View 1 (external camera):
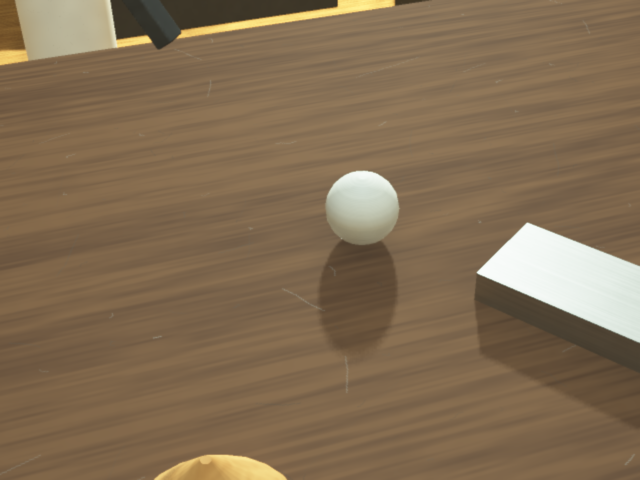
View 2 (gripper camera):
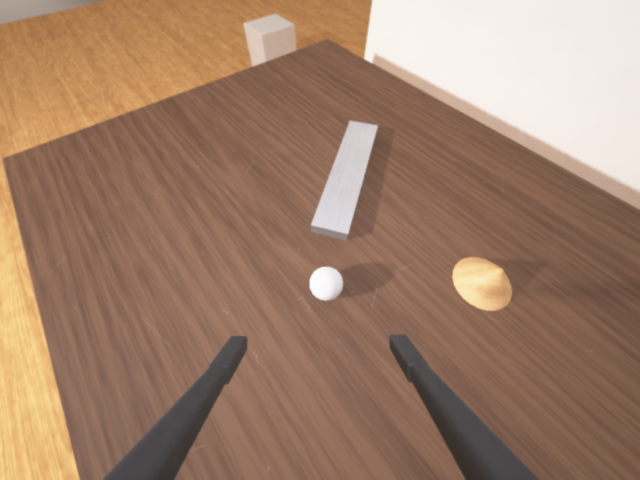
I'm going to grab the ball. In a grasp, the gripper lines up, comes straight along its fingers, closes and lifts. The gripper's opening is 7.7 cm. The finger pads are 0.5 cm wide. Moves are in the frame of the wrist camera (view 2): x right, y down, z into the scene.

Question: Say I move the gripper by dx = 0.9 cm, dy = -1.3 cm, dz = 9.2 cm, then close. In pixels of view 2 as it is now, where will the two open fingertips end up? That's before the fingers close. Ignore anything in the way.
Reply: [286, 286] and [370, 286]

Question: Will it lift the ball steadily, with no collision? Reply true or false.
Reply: false

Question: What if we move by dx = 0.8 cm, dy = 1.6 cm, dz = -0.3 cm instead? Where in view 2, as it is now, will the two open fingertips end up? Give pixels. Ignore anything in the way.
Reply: [261, 375] and [405, 373]

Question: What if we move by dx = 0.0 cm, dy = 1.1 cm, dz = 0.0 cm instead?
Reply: [247, 363] and [389, 362]

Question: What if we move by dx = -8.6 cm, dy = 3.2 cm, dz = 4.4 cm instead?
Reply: [145, 362] and [252, 361]

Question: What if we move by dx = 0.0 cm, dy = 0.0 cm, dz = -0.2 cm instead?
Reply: [246, 344] and [390, 343]
